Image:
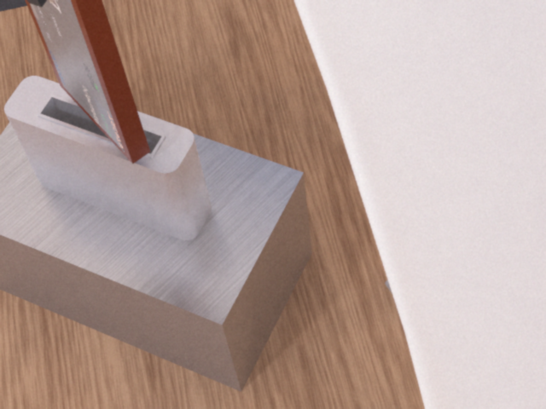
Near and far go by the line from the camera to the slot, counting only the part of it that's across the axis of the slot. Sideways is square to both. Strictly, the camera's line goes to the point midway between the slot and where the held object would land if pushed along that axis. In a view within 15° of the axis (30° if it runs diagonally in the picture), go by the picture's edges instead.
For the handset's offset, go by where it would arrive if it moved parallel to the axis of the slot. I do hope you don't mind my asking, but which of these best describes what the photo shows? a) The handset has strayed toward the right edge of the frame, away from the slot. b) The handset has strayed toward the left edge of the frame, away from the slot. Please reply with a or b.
a
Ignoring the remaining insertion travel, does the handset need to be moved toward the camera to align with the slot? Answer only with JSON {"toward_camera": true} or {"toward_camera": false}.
{"toward_camera": false}
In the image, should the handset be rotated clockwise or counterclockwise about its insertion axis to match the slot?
counterclockwise
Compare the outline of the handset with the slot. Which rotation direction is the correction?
Counterclockwise
